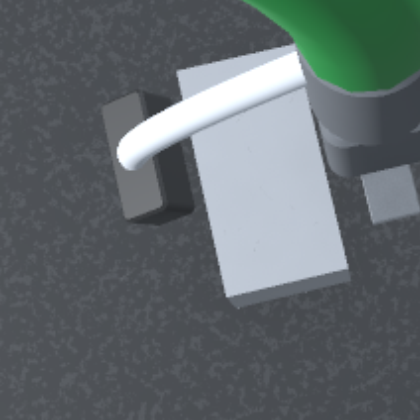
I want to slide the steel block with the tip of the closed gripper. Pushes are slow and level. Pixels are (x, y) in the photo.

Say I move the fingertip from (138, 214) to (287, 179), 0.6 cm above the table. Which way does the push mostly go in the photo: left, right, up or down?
right

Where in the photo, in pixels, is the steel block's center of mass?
(265, 177)

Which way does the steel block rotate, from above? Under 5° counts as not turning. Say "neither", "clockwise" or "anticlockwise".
neither
